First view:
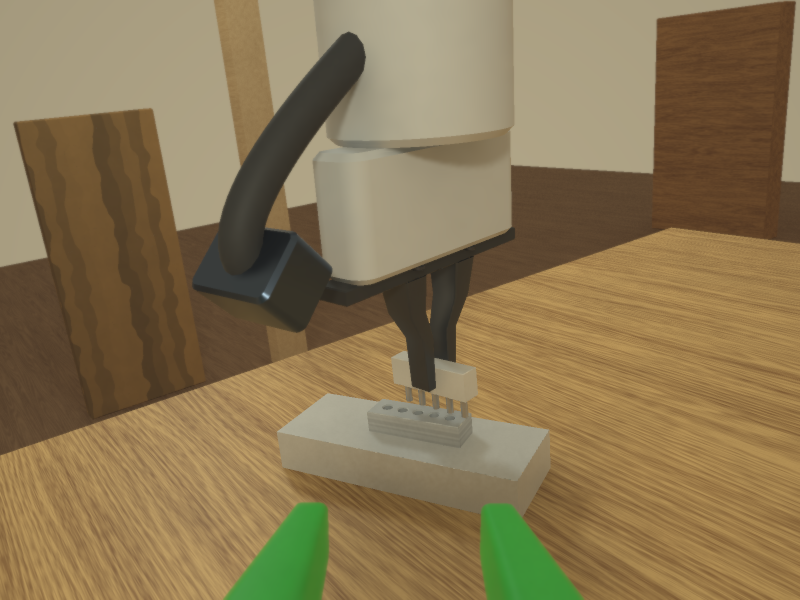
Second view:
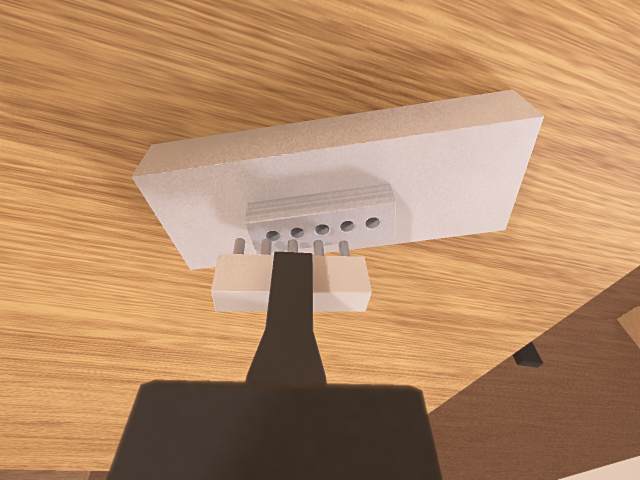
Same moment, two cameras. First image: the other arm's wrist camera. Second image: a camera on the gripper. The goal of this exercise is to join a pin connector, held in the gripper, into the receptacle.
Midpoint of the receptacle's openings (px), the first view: [418, 412]
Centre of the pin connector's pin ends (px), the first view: [436, 407]
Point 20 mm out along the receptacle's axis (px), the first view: [414, 372]
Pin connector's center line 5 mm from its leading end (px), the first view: [435, 397]
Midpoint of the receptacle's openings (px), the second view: [322, 230]
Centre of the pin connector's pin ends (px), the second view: [292, 242]
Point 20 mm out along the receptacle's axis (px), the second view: [325, 279]
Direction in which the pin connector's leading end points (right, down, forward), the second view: [-0.06, -0.71, 0.70]
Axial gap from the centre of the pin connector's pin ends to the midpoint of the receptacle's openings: 3.7 mm
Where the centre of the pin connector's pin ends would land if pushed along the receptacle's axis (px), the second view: [292, 234]
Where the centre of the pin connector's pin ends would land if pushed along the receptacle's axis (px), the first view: [437, 415]
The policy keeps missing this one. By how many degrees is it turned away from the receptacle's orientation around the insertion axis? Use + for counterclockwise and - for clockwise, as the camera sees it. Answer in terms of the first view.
-13°
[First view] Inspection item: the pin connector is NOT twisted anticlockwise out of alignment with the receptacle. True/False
True
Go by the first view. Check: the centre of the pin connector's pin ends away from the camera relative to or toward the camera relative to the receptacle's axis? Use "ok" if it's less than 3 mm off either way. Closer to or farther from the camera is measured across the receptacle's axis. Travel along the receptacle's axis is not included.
Toward
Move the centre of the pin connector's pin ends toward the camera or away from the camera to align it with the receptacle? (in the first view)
Away
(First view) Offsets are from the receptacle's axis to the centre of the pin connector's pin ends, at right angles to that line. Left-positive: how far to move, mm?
8.4 mm
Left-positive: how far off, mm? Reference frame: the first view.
-8.4 mm
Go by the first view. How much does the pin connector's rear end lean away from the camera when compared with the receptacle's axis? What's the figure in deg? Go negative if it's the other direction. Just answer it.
1
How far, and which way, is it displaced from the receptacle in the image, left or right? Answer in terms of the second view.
9.4 mm left
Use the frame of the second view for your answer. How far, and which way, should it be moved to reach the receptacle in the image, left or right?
9.4 mm right
